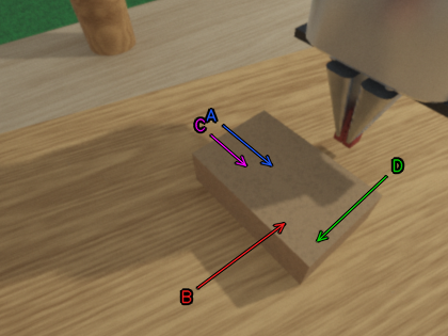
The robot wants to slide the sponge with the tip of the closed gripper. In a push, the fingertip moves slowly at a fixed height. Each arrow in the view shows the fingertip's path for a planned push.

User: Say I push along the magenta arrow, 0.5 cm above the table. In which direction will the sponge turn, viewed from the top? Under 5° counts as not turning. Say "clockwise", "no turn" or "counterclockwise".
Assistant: no turn
